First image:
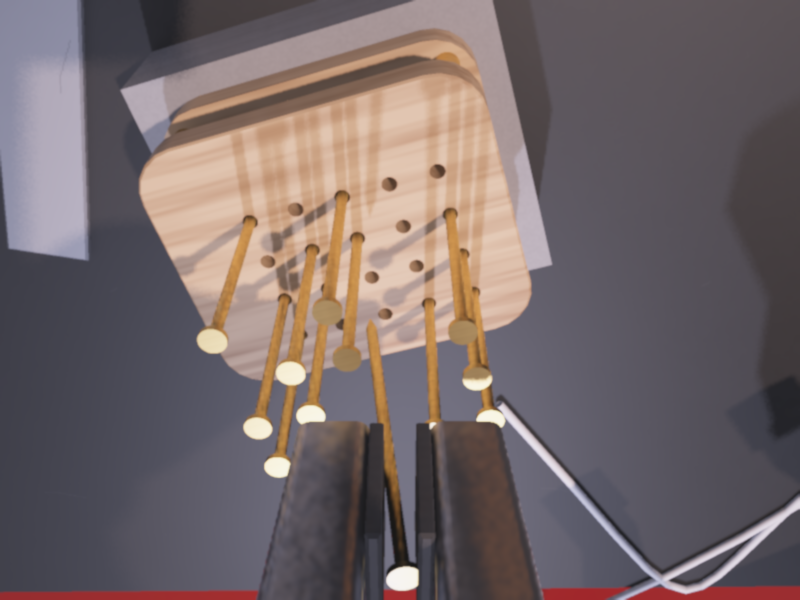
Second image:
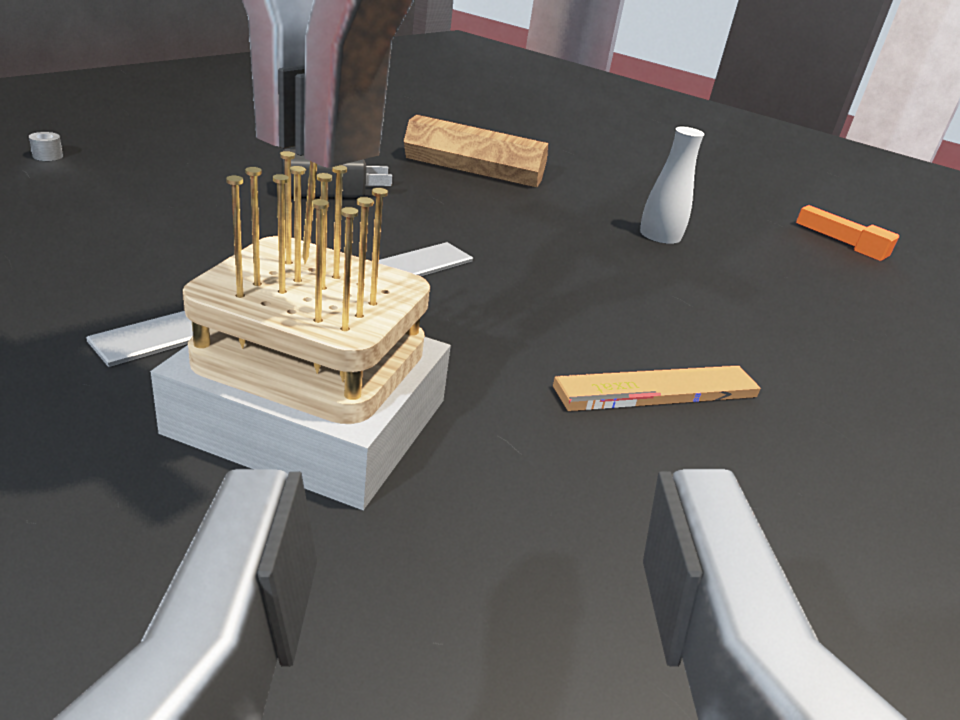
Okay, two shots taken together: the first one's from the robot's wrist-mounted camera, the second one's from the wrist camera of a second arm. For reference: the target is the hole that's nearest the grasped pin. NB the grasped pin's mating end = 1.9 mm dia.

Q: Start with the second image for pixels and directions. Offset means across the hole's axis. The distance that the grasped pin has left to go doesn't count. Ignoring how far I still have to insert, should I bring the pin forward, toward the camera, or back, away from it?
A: I should bring it back.
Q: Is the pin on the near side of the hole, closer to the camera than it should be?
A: Yes
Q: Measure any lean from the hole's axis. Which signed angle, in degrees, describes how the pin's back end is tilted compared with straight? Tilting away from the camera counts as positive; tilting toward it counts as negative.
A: -4.6°
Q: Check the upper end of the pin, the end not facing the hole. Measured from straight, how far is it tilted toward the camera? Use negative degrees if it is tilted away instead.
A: 4.6°
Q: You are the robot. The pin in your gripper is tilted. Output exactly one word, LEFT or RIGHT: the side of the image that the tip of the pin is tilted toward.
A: LEFT
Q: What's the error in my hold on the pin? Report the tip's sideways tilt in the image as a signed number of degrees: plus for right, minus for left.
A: -3.9°
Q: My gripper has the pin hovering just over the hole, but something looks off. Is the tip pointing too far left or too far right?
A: Too far left.
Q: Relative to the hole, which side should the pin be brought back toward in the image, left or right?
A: Right
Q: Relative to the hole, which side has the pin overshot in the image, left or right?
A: Left
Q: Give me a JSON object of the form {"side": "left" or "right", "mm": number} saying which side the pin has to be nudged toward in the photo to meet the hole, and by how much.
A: {"side": "right", "mm": 1}
